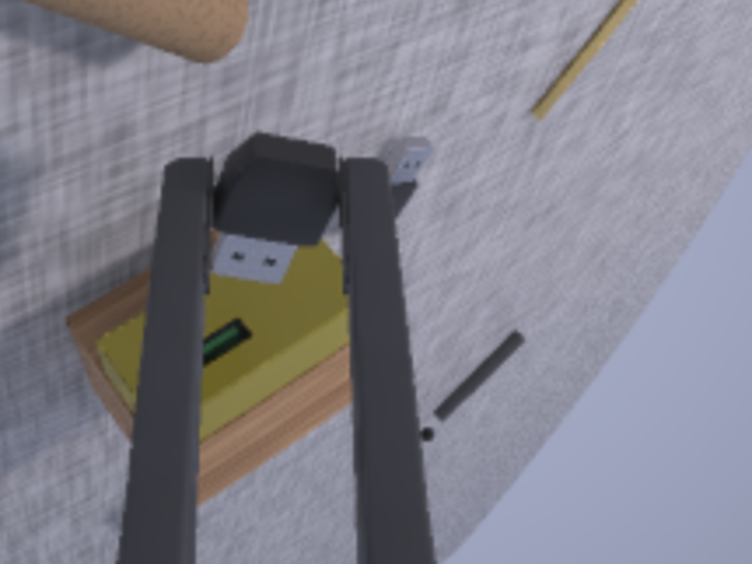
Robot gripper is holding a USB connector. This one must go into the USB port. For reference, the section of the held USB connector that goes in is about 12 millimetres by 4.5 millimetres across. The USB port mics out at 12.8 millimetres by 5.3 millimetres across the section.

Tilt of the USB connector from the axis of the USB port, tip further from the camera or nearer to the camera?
nearer

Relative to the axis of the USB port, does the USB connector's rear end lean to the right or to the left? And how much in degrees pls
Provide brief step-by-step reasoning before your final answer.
Tip at (245, 269)
20 mm back along its center line: (277, 191)
If it were straight, that would be at (242, 200)
The difference has a component of 36.9 px to the right
At about 6.55 px/mm, that's 36.9 / 6.55 = 5.6 mm
Its rear end leans asin(5.6 / 20) = 16° that way, so its tip points to the left
=> 16° right

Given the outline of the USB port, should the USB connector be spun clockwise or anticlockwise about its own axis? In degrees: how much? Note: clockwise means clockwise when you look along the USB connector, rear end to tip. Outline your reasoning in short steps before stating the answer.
Across its tip, its midline runs from (210, 263) to (279, 274)
Matched to the USB port, that would run from (217, 281) to (272, 257)
So it's rolled about 36° clockwise
=> 36° anticlockwise
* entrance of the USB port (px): (218, 343)
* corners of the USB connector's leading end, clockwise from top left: (211, 253), (279, 264), (280, 285), (210, 274)
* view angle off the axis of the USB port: 27°
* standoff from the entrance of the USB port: 25.0 mm
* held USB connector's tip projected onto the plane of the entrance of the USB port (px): (249, 337)
